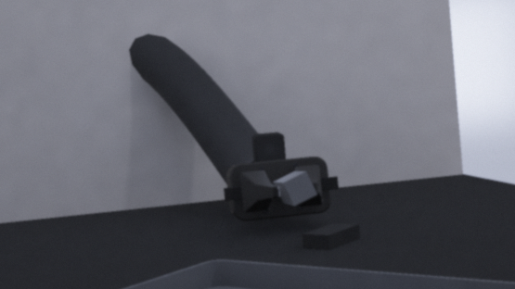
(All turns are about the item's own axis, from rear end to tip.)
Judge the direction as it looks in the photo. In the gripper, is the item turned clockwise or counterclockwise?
Counterclockwise
